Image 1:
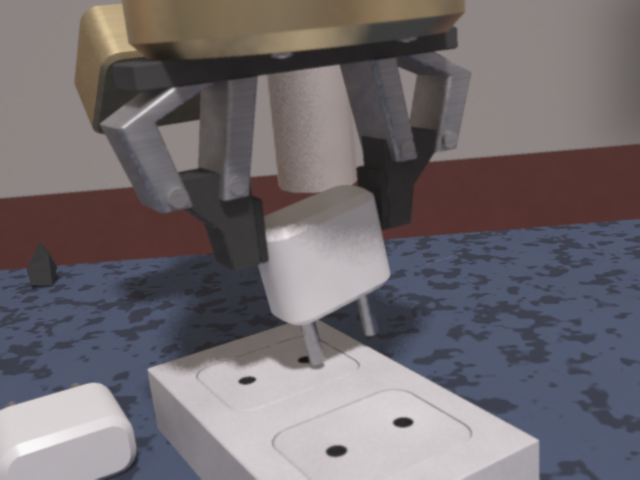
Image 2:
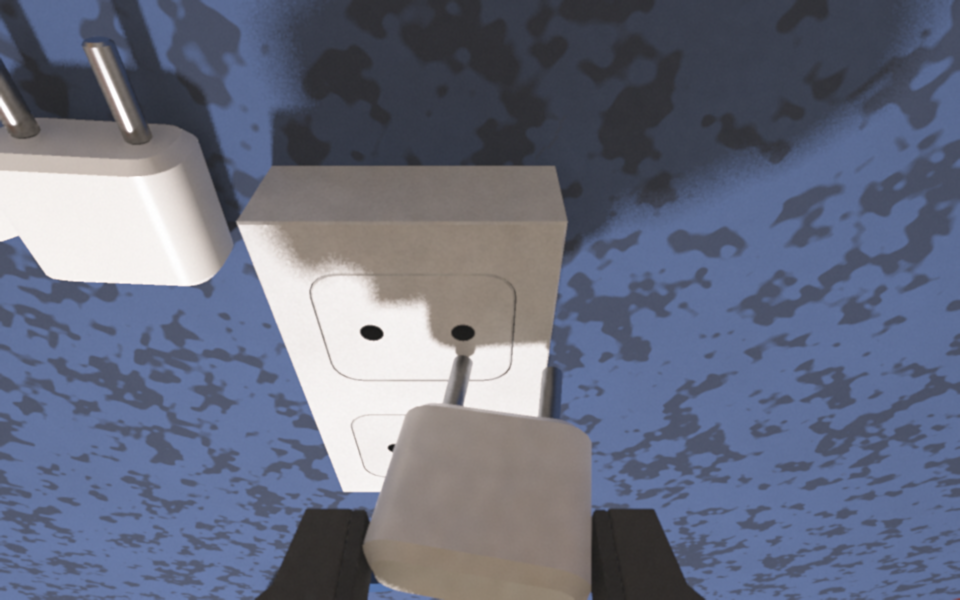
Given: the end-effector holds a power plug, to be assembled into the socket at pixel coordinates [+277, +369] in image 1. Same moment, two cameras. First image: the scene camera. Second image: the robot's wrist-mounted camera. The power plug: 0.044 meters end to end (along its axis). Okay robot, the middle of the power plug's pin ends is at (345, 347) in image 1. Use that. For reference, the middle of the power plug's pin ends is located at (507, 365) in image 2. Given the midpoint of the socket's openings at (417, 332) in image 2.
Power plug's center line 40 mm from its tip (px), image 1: (313, 219)
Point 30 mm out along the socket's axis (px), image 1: (265, 269)
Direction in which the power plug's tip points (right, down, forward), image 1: [0.23, 0.90, 0.37]
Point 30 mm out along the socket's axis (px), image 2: (400, 466)
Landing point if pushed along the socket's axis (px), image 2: (507, 354)
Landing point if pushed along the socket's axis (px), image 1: (346, 357)
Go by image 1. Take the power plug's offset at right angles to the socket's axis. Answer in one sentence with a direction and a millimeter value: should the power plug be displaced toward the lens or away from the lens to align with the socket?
It should be displaced 3.1 mm toward the lens.
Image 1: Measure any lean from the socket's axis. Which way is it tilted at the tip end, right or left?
right
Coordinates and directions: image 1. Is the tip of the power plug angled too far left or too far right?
Too far right
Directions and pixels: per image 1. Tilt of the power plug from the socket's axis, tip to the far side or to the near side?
Far side
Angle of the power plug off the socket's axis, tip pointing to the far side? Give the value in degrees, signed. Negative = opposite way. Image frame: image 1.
5
